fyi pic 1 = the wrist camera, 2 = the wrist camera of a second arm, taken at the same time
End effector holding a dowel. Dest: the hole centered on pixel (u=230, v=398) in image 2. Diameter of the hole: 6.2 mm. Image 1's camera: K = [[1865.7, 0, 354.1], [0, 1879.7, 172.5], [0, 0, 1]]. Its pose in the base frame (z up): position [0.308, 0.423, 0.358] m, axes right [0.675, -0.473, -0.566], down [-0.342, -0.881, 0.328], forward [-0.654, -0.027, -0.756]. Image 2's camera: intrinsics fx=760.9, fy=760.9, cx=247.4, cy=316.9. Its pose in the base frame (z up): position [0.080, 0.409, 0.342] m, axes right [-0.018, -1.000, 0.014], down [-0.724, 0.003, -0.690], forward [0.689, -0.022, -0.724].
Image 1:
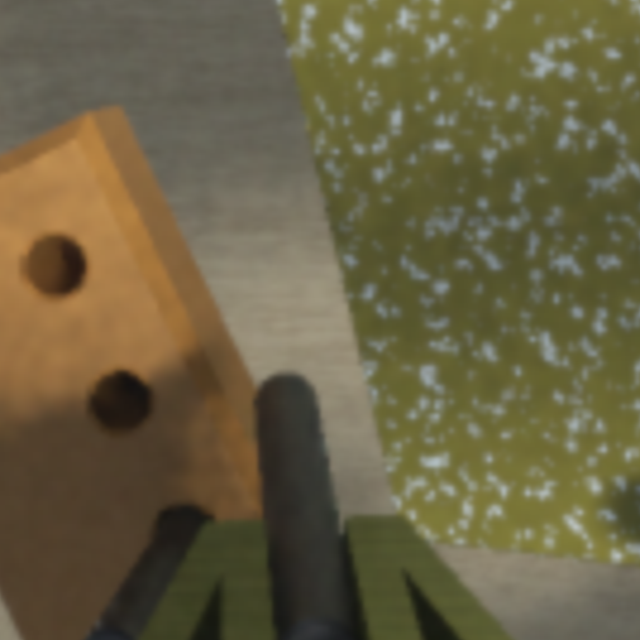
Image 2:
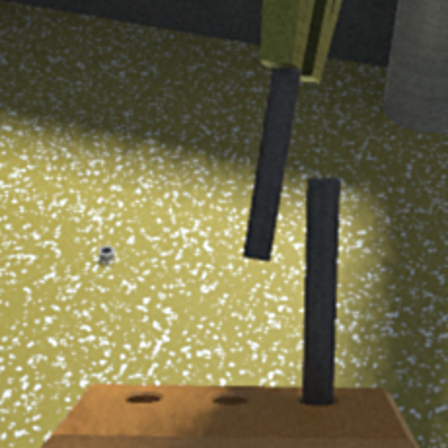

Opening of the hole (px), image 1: [120, 402]
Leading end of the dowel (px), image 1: [285, 401]
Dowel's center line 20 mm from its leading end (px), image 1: [295, 476]
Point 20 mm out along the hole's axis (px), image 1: [76, 446]
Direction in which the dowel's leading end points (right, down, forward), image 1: [-0.07, -0.17, 0.98]
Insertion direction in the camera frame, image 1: [0.07, -0.08, 0.99]
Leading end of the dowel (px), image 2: [256, 259]
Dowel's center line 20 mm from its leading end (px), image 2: [273, 155]
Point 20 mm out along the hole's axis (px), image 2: [230, 284]
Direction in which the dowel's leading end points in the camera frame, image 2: [-0.16, 0.98, 0.11]
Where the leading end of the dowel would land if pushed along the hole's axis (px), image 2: [255, 369]
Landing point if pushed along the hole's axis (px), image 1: [309, 357]
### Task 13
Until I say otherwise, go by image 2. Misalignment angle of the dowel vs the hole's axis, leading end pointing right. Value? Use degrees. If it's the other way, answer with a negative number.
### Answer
-8.7
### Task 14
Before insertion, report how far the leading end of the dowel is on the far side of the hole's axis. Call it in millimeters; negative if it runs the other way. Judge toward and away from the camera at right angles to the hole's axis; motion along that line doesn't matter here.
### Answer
19.3
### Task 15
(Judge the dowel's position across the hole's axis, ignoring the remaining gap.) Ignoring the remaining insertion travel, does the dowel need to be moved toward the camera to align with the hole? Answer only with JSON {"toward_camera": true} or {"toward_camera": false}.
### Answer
{"toward_camera": true}
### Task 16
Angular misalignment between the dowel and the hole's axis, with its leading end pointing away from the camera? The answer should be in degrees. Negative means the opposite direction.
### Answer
-5.1
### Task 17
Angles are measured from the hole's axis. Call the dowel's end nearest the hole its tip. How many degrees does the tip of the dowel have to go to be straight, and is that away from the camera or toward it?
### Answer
5.1°, away from the camera
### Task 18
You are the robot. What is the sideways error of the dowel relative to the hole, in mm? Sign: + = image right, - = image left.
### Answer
+4.6 mm
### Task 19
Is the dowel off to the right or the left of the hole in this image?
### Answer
The right
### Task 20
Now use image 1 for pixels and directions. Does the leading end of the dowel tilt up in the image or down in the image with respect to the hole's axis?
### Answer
Up
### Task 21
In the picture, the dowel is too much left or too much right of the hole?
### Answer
Too much right
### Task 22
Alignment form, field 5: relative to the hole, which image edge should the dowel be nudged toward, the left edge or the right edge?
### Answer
Left edge
